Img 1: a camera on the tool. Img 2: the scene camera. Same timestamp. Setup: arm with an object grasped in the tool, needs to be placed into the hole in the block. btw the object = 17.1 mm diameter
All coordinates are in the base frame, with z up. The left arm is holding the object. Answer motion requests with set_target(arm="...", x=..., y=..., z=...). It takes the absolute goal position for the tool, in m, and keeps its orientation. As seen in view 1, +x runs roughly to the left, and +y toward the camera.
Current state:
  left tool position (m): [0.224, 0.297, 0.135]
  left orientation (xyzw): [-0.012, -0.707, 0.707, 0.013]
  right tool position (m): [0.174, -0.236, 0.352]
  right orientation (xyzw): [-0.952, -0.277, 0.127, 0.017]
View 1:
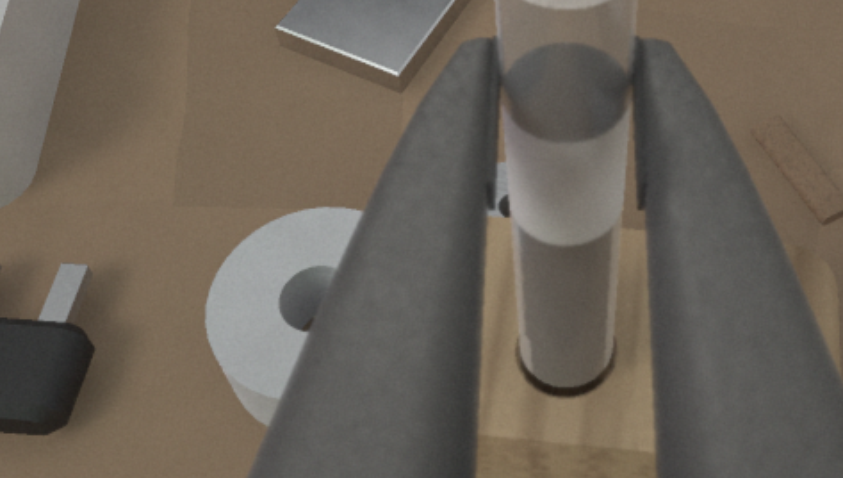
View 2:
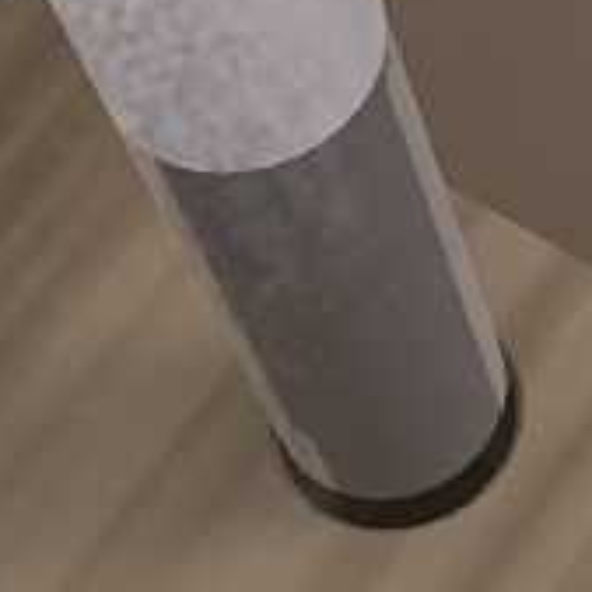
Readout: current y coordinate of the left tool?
0.297
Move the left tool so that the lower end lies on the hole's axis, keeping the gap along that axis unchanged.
set_target(arm="left", x=0.224, y=0.297, z=0.135)
